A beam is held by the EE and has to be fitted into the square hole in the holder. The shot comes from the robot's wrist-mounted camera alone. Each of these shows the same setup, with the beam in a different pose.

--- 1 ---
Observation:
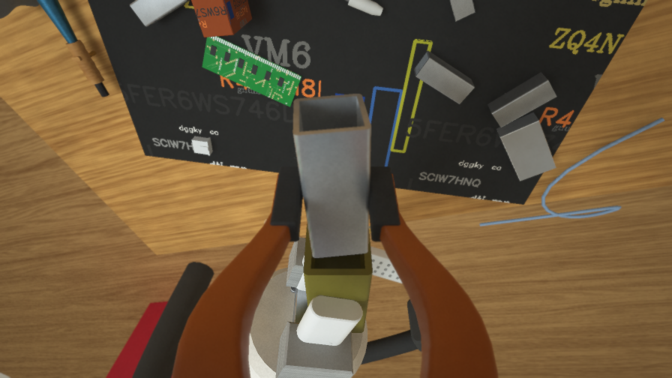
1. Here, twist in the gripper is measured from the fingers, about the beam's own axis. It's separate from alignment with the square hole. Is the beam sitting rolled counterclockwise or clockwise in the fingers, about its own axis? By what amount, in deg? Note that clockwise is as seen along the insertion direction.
Counterclockwise, 5 degrees

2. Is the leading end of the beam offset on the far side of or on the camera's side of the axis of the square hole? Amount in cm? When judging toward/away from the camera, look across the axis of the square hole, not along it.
Camera's side, 0.28 cm

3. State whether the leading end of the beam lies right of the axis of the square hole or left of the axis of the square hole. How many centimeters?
Right, 0.01 cm

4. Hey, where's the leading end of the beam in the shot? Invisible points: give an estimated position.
(338, 234)

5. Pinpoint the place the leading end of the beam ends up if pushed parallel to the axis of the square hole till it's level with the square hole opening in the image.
(338, 252)

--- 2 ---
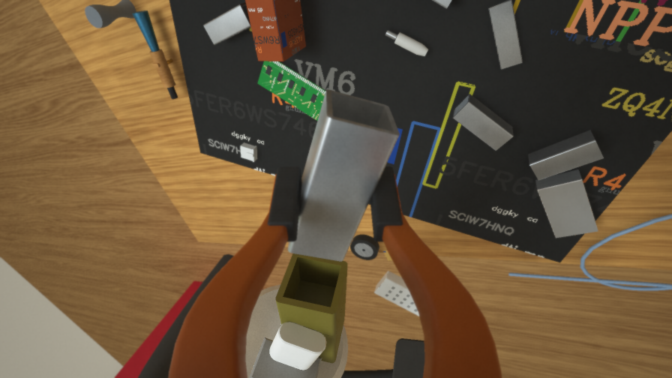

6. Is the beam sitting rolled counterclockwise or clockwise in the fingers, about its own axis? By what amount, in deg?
Counterclockwise, 2 degrees

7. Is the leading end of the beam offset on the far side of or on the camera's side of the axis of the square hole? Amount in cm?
Camera's side, 0.26 cm

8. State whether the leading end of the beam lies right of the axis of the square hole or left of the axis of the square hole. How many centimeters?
Right, 0.24 cm

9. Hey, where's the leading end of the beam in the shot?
(316, 236)

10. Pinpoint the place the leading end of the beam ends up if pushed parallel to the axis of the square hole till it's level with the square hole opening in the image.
(318, 285)

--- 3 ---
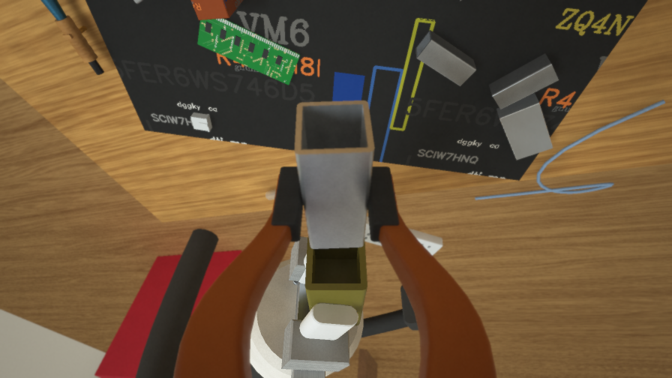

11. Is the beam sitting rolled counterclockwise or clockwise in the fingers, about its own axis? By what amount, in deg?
Counterclockwise, 2 degrees

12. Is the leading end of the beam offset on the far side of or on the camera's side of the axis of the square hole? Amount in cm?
Far side, 0.28 cm

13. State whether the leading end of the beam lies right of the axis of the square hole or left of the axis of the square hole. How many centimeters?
Left, 0.01 cm

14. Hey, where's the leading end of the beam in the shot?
(336, 224)

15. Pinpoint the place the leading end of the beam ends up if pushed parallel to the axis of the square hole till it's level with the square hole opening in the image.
(336, 255)
